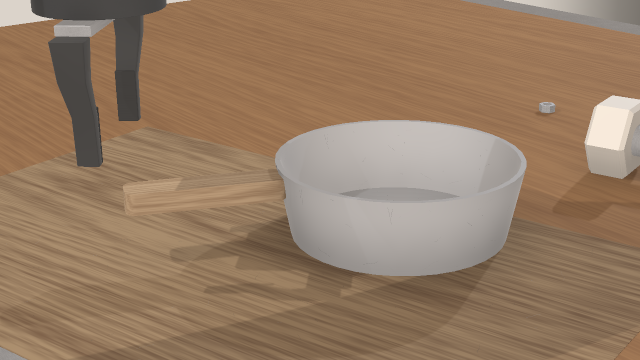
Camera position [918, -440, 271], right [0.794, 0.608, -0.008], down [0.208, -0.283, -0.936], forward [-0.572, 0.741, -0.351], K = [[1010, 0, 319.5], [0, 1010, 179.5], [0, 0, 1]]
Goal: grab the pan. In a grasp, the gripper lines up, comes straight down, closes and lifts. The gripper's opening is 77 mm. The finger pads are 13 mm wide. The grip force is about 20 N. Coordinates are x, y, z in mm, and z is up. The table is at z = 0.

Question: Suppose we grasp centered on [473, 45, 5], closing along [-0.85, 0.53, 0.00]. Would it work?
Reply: No.
